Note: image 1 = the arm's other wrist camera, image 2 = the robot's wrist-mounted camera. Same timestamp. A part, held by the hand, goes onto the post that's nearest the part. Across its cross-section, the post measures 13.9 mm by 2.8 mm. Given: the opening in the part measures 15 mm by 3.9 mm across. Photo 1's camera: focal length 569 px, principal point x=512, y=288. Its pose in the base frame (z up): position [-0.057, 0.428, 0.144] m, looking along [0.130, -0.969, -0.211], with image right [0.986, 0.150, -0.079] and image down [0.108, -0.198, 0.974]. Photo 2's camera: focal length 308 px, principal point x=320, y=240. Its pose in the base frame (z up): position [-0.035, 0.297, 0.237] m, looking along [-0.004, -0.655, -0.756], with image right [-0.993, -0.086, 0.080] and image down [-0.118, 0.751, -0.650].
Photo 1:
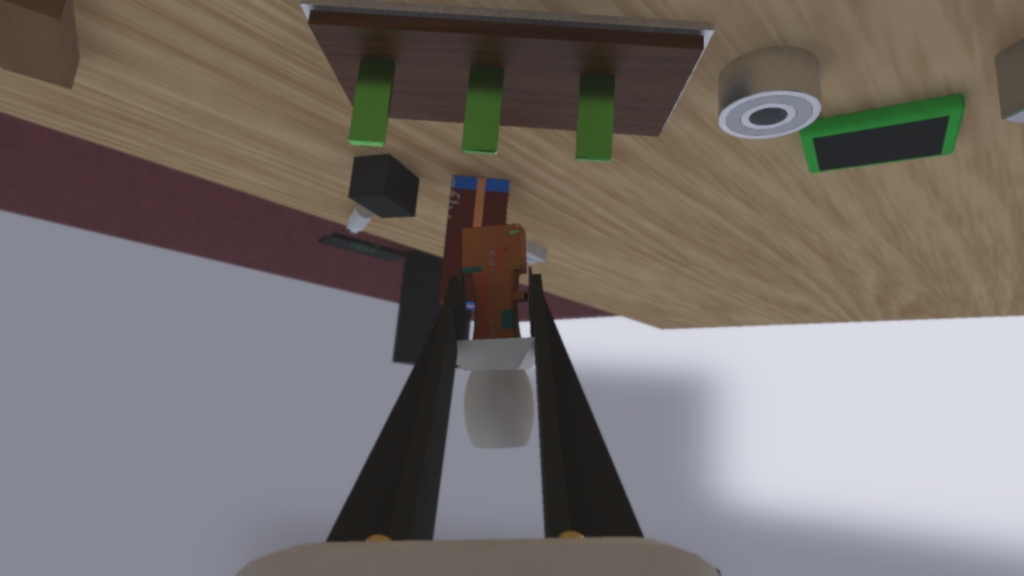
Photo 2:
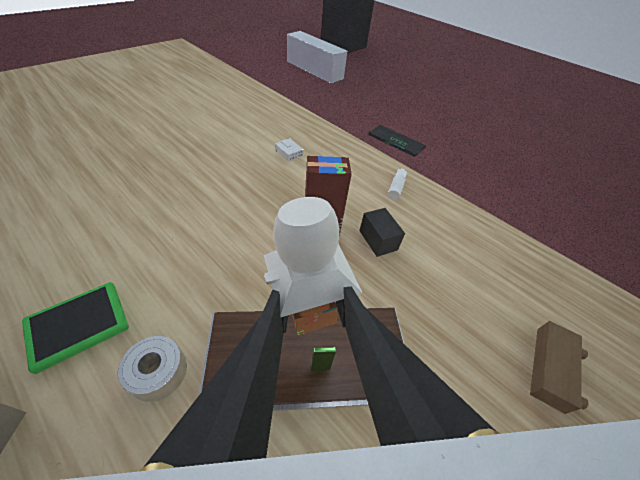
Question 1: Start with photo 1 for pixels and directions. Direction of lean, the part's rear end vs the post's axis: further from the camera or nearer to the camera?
further
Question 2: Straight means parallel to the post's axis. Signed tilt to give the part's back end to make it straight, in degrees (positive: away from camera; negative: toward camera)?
-3°
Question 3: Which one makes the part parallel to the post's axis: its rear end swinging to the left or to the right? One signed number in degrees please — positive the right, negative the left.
-7
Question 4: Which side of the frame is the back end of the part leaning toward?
Right
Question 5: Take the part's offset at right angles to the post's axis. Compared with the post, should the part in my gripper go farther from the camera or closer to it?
It should go closer to the camera.
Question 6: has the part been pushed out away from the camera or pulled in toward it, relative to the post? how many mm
pushed out away from the camera, 5 mm
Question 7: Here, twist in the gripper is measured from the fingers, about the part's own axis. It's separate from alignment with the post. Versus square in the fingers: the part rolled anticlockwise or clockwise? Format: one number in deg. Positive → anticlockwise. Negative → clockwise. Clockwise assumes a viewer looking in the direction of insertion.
+13
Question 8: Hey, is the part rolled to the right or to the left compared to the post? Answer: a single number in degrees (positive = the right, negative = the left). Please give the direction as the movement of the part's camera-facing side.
-13
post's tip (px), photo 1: x=479, y=152
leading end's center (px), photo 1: x=494, y=229
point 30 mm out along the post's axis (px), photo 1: x=471, y=225
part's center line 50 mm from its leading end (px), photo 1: x=497, y=358
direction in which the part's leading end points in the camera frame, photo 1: [-0.03, -0.99, 0.15]
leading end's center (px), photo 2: x=314, y=320
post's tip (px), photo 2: x=325, y=349
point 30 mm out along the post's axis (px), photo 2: x=330, y=328
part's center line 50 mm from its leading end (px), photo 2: x=309, y=264
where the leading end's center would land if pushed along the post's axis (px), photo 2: x=311, y=341
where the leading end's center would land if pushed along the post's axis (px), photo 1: x=500, y=160
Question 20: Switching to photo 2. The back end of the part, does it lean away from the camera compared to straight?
Yes
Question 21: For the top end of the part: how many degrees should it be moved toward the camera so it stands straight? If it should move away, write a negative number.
+2°
